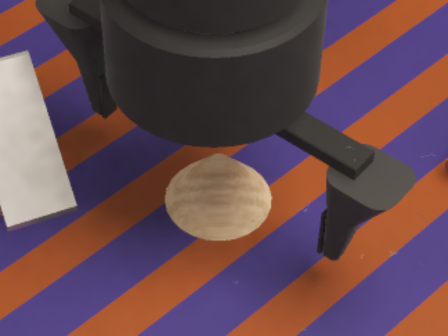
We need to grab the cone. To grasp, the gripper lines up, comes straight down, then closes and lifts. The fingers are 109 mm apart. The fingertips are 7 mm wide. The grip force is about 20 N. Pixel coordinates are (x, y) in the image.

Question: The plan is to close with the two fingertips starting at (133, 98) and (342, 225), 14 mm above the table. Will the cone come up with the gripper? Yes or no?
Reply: No
